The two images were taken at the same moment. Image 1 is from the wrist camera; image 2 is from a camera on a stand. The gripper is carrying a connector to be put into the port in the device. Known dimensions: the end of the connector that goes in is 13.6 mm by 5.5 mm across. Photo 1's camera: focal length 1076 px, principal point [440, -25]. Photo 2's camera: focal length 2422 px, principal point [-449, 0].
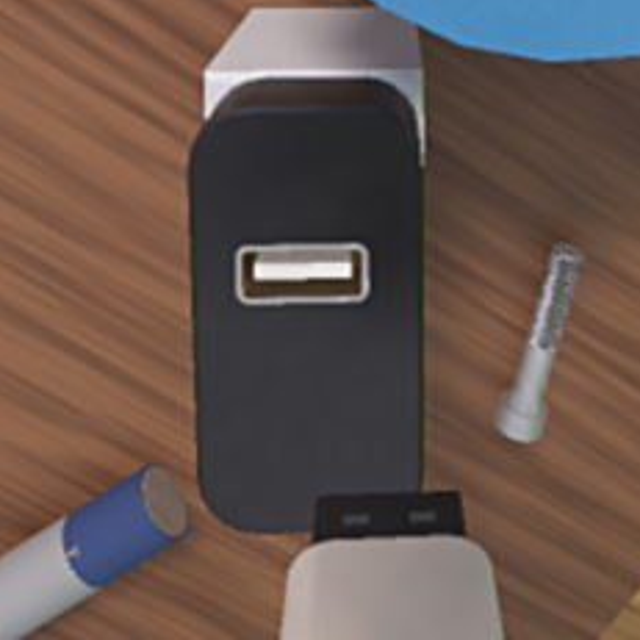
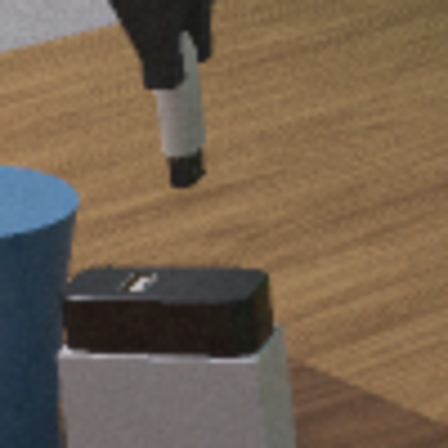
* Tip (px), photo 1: [388, 518]
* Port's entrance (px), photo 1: [302, 273]
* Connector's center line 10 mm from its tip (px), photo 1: [390, 593]
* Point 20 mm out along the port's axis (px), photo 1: [285, 358]
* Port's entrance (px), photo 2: [138, 282]
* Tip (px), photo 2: [188, 180]
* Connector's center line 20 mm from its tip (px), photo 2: [180, 107]
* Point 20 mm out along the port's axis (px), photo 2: [129, 209]
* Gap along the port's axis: 25.0 mm
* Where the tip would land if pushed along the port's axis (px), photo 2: [198, 271]
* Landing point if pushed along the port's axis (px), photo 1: [388, 382]
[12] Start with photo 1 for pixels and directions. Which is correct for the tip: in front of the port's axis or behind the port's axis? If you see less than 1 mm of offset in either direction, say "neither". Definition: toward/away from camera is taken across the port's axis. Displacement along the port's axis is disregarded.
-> Behind
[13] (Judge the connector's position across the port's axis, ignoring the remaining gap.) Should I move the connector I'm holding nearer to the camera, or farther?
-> I should move it nearer.
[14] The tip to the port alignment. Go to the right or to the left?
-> Left
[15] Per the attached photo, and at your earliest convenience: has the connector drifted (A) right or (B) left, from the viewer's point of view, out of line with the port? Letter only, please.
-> A
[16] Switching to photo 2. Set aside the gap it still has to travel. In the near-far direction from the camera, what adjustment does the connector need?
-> Move it nearer the camera.
